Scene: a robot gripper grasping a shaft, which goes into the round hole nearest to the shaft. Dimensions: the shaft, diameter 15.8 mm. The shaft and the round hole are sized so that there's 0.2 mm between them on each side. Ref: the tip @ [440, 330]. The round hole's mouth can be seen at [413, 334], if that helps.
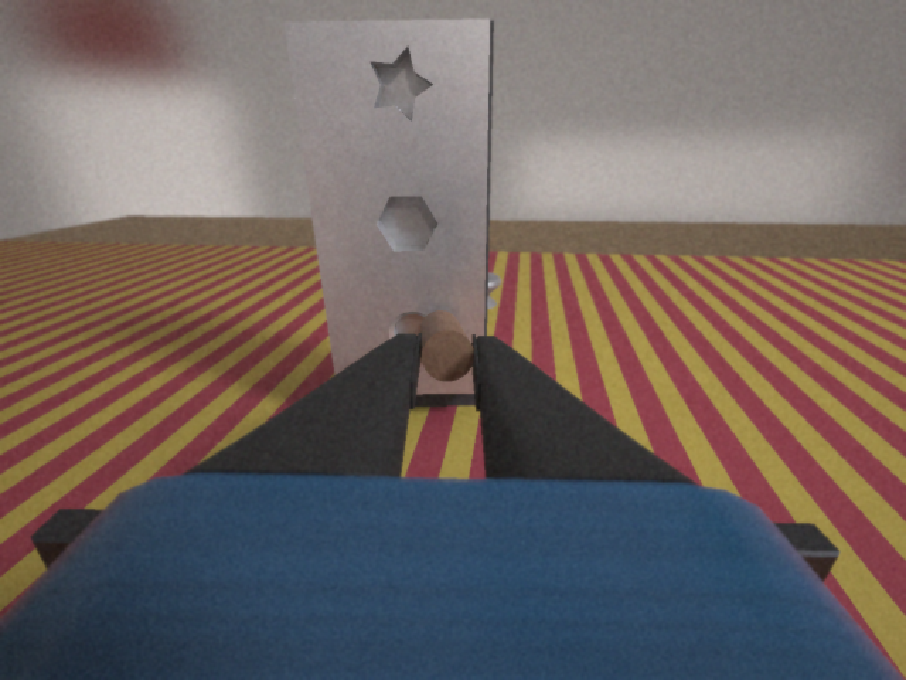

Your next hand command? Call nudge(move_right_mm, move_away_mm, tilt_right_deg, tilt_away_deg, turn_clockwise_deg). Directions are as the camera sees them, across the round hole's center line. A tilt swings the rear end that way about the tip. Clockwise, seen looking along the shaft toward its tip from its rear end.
nudge(-10.4, 5.7, -3, 13, 0)
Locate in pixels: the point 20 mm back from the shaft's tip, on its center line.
[443, 341]
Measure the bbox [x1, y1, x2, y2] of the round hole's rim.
[393, 315, 433, 352]
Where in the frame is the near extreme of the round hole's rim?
[415, 316]
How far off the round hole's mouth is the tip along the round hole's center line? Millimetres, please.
5.7 mm
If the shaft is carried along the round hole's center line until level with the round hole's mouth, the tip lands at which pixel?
[440, 325]
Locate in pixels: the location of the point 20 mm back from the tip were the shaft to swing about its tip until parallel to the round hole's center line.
[438, 352]
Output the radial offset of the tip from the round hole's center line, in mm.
11.9
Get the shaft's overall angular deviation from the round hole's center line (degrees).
13
